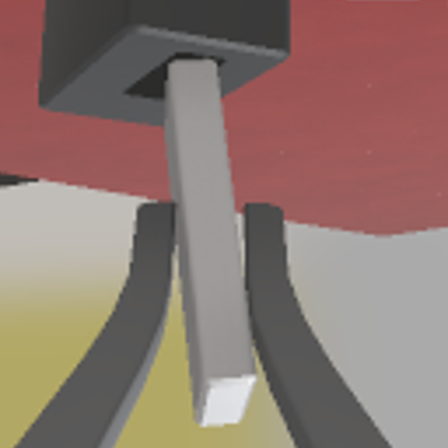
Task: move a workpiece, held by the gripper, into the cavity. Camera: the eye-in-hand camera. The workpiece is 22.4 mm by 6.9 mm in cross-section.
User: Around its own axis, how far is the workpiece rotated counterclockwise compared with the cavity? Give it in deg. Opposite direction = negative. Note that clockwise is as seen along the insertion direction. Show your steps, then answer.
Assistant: Across its tip, its midline runs from [171, 97] to [206, 95]
Matched to the cavity, that would run from [172, 94] to [204, 98]
So it's rolled about 21° counterclockwise
Answer: +21
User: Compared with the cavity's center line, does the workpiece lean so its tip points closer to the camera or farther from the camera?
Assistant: Farther
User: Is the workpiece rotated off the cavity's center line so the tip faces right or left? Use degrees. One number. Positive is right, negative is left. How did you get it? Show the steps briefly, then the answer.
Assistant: Tip at [188, 96]
30 mm back along its center line: [210, 284]
If it were straight, that would be at [183, 296]
The difference has a component of 25.6 px right
At about 7.14 px/mm, that's 25.6 / 7.14 = 3.6 mm
Its rear end leans asin(3.6 / 30) = 7° that way, so its tip points left
Answer: -7
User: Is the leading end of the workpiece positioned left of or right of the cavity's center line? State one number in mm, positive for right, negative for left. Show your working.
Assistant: Tip at [188, 96], cavity at [172, 77]
Gap along the axis ≈ 2.8 mm
Pushed straight in, it lands at [189, 78]
Its miss has a component of 16.9 px right
Scale that way ≈ 6.66 px/mm
Offset = 16.9 / 6.66 = 2.5 mm
Answer: +2.5
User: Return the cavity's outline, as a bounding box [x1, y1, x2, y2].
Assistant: [120, 50, 230, 100]
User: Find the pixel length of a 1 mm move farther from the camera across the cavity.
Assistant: 2.0
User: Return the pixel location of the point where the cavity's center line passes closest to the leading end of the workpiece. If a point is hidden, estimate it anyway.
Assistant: [171, 95]
